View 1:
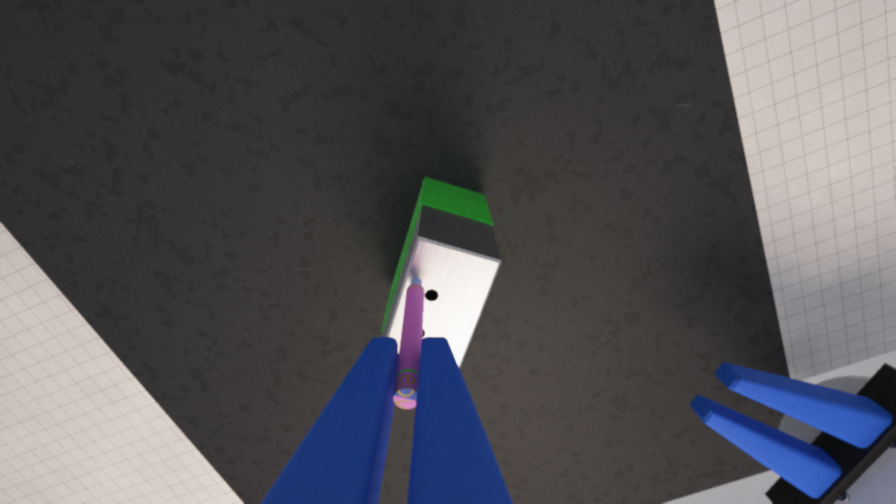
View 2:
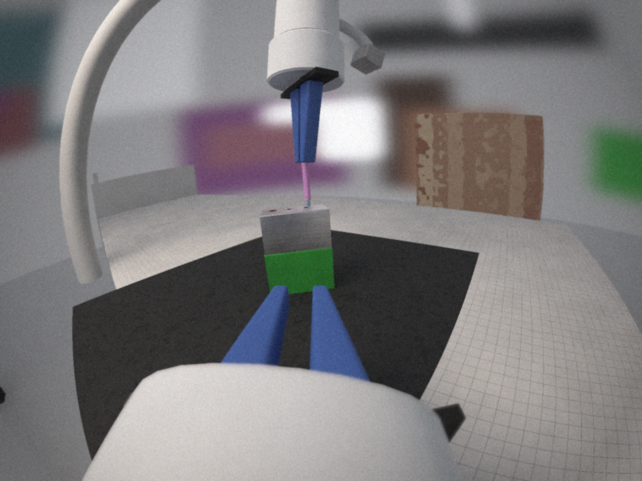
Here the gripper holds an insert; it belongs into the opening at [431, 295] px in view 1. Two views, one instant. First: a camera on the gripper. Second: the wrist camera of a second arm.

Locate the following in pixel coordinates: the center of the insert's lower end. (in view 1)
[416, 282]

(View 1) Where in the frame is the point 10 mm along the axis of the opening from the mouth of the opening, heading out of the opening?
[431, 309]

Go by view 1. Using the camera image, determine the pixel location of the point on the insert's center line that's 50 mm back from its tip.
[408, 373]

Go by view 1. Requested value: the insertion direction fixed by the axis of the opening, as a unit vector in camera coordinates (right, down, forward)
[-0.01, -0.39, 0.92]

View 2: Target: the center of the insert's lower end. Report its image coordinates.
[308, 205]

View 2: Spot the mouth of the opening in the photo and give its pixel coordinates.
[305, 207]

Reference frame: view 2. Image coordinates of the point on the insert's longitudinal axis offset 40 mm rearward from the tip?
[305, 166]

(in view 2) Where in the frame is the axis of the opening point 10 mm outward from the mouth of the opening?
[305, 197]

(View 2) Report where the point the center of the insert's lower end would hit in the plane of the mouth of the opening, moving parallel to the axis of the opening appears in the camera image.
[308, 206]

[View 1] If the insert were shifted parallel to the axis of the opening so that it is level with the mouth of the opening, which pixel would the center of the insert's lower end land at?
[416, 282]

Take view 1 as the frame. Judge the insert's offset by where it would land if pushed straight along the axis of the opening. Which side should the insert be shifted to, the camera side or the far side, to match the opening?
The far side, 4.7 mm.

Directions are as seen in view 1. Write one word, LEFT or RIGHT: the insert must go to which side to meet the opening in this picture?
RIGHT

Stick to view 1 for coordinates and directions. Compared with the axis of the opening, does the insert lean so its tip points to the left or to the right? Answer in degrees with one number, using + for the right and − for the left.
-1

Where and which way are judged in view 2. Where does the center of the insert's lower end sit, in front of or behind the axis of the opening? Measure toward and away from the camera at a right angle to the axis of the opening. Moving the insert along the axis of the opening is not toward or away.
behind

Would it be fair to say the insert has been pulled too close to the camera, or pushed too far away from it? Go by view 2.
pushed
